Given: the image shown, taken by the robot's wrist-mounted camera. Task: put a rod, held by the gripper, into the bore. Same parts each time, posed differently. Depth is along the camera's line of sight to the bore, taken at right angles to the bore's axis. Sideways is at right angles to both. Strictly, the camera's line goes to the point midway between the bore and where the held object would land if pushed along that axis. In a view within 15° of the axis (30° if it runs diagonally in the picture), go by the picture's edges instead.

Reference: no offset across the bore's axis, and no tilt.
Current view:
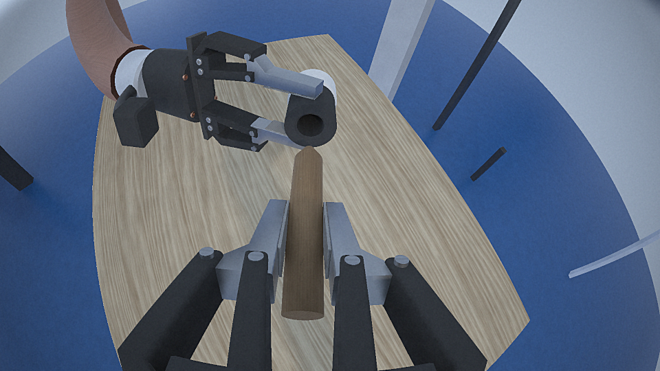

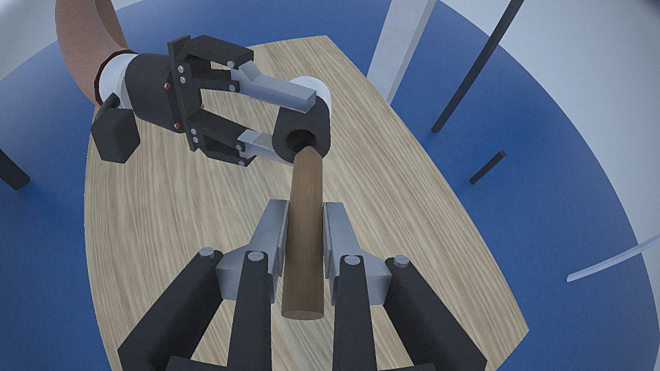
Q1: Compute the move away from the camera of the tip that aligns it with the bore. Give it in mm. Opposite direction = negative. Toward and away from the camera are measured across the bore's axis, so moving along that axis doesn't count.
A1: -2.4
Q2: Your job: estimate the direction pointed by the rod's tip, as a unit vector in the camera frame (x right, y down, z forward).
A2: [-0.02, -0.74, 0.68]
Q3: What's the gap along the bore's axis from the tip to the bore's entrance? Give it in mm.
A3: 2.5 mm

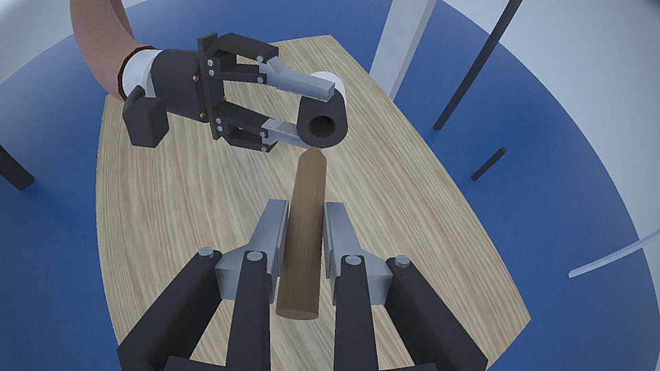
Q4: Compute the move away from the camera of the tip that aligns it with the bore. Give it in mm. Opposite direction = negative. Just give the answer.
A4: 2.3
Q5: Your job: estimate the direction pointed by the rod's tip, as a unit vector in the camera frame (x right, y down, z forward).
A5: [0.03, -0.73, 0.68]
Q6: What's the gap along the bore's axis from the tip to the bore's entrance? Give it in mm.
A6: 25.4 mm

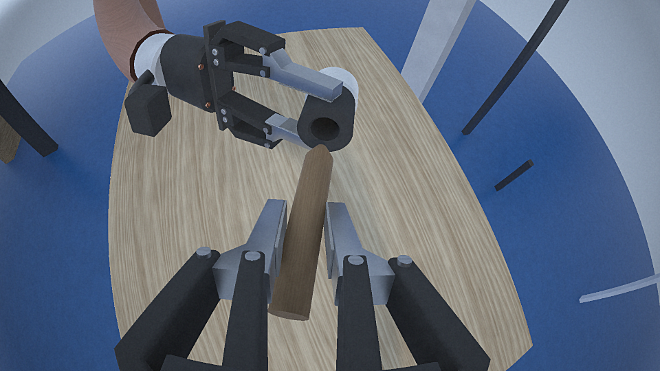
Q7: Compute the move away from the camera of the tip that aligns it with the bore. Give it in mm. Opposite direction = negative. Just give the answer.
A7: -2.3
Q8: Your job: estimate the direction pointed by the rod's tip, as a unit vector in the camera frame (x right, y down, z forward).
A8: [0.12, -0.76, 0.64]
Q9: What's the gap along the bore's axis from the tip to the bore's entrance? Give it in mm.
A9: 12.9 mm

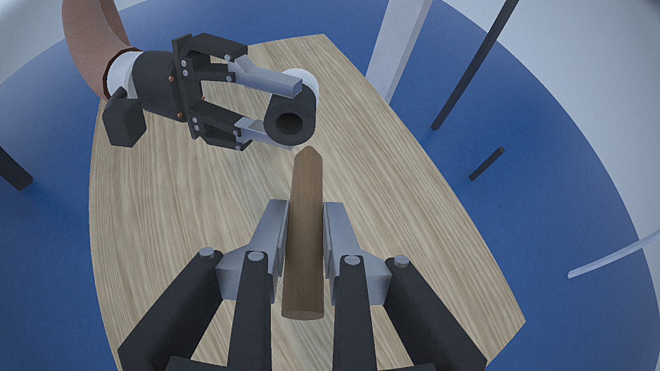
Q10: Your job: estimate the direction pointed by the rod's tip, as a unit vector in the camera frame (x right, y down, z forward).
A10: [-0.02, -0.74, 0.67]
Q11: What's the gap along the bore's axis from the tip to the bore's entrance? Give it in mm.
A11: 23.7 mm

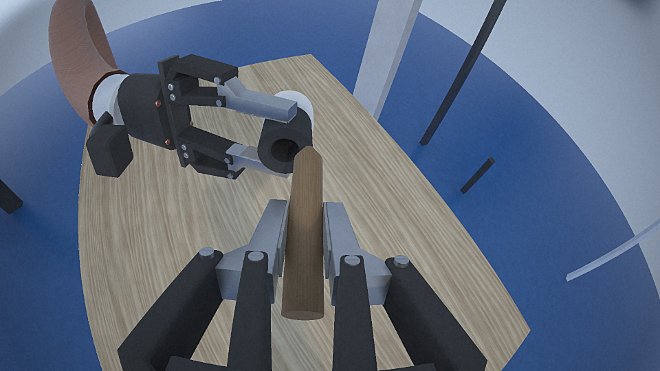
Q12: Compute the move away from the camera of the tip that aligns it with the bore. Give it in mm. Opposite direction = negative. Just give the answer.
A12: 6.6
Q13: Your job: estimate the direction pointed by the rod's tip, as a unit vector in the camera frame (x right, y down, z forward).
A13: [-0.02, -0.74, 0.67]
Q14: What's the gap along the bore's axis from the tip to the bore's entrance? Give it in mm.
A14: 6.1 mm

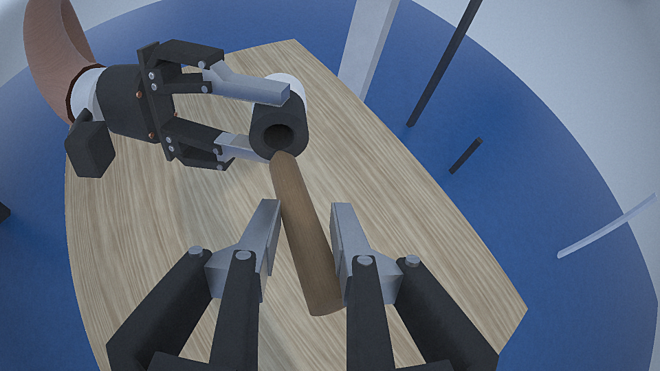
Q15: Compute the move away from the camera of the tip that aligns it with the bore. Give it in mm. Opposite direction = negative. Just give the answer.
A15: -9.6
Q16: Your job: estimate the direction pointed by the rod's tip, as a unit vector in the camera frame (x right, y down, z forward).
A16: [-0.32, -0.67, 0.67]
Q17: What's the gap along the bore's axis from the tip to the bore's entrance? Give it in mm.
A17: 2.1 mm

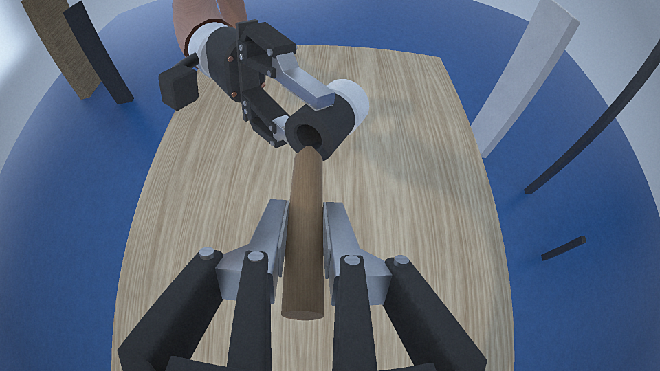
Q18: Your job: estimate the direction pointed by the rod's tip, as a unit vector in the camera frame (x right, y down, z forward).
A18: [-0.02, -0.74, 0.67]
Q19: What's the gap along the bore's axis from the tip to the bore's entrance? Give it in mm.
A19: 6.8 mm
